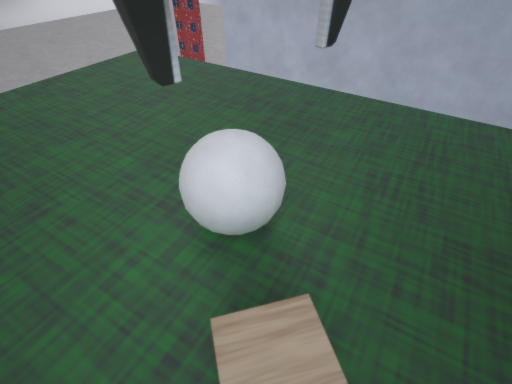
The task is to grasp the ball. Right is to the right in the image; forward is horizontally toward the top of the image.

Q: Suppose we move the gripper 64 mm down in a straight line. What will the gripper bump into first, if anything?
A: Nothing
